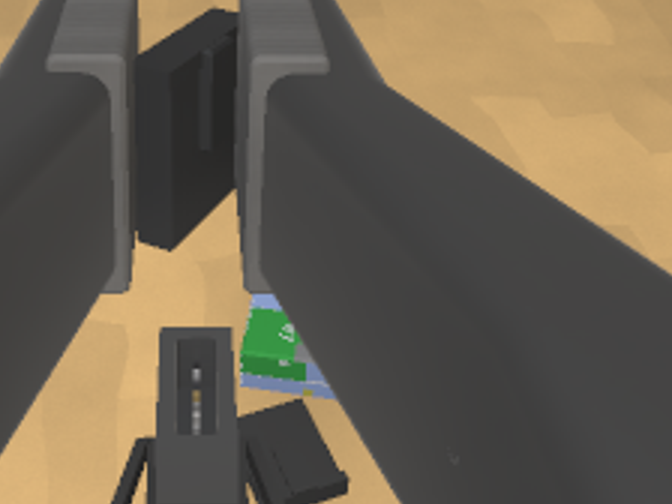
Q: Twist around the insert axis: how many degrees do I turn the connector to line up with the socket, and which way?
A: 29°, counterclockwise
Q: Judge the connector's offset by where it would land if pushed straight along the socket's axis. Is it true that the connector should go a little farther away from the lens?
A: Yes
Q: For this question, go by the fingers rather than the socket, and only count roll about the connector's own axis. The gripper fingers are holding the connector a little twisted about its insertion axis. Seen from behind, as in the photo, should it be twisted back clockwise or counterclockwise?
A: Counterclockwise
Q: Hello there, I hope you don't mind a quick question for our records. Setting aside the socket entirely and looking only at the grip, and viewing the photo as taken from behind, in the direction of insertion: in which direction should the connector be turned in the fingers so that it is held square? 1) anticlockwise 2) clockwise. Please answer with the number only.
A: 1
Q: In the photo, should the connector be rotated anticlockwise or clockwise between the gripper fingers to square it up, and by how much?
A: It should be rotated 29° anticlockwise between the fingers.
